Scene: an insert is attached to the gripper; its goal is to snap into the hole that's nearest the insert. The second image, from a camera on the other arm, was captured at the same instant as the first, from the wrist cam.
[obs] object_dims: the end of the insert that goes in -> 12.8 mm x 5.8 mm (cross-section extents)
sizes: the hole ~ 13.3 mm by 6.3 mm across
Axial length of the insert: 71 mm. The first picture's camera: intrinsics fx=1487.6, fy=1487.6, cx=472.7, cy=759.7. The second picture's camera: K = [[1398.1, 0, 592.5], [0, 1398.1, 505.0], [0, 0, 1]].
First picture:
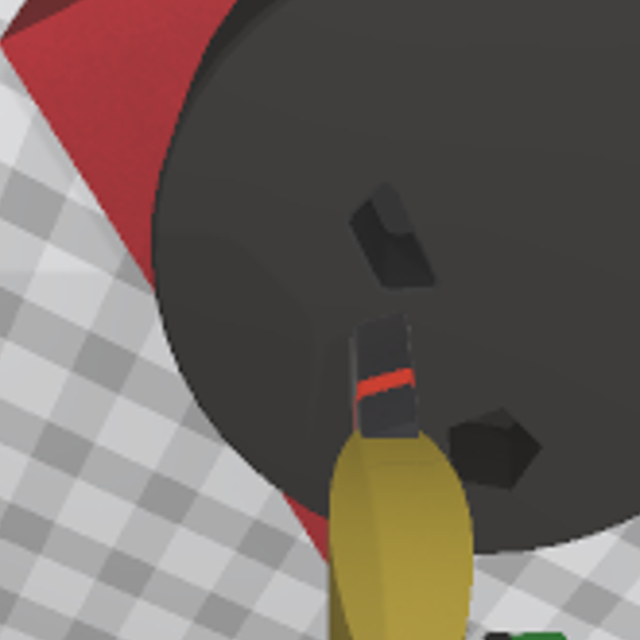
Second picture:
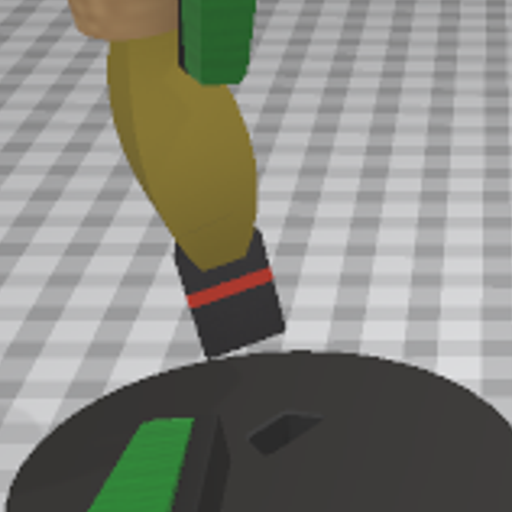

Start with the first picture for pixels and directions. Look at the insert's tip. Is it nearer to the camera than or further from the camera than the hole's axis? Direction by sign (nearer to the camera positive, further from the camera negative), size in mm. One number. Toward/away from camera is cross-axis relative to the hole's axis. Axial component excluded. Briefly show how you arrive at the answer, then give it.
The first picture: leading end at [377, 357], hole at [389, 246]
The second picture: leading end at [241, 336], hole at [281, 429]
Let g be the gap along the axis, d the offset away from the first picture's camera, and s the offset to the right in the first picture
s ≈ -0.2 mm
In the first picture it looks 11.5 mm out along the axis: 0.43 g + 0.9 d = 11.5
In the second picture it looks 14.5 mm out along the axis: 0.85 g - 0.12 d - 0.51 s = 14.5
Solving: g = 17.6 mm, d = 4.4 mm
So: -4.4
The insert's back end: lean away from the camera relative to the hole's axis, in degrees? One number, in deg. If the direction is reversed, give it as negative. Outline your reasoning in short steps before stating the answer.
Leading end at [377, 357]
30 mm back along its center line: [395, 557]
If it were straight, that would be at [362, 518]
The difference has a component of 39.0 px further from the camera
At about 8.47 px/mm, that's 39.0 / 8.47 = 4.6 mm
Its back end leans asin(4.6 / 30) = 9° that way, so its leading end points nearer to the camera
So: 9
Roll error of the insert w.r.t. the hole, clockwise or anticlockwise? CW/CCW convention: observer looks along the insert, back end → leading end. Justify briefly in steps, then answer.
Across its leading end, its midline runs from [352, 357] to [402, 357]
Matched to the hole, that would run from [355, 366] to [400, 347]
So it's rolled about 28° clockwise
So: clockwise
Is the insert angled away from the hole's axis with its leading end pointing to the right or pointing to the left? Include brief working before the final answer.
Leading end at [377, 357]
30 mm back along its center line: [395, 557]
If it were straight, that would be at [362, 518]
The difference has a component of 36.1 px to the right
At about 10.43 px/mm, that's 36.1 / 10.43 = 3.5 mm
Its back end leans asin(3.5 / 30) = 7° that way, so its leading end points to the left
So: left
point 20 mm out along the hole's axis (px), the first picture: [381, 332]
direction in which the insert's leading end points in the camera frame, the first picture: [-0.09, -0.81, 0.58]
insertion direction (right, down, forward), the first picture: [0.00, -0.70, 0.71]
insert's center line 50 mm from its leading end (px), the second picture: [149, 20]
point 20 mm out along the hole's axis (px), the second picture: [268, 316]
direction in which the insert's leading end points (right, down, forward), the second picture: [0.05, 0.71, 0.71]
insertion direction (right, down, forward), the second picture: [-0.03, 0.82, 0.57]
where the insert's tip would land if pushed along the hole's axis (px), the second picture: [254, 435]
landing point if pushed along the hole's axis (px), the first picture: [384, 281]
